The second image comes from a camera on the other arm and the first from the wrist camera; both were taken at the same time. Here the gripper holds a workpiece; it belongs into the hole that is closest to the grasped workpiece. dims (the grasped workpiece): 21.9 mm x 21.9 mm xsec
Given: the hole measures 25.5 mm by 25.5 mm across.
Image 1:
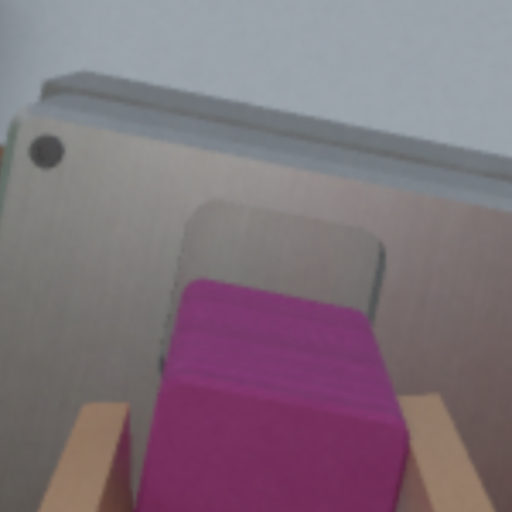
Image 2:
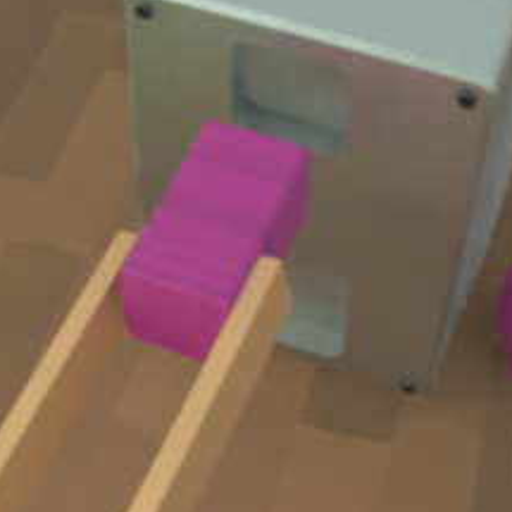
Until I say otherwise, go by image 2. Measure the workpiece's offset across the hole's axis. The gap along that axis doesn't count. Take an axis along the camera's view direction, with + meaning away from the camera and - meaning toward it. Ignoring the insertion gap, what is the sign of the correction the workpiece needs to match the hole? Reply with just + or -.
-
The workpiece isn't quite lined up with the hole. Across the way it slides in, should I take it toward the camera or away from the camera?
toward
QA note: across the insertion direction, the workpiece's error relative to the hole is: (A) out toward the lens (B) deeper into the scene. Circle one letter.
B
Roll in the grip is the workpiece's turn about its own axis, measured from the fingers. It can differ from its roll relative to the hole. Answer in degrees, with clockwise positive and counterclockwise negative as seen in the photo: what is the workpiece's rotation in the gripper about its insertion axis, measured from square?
+13°
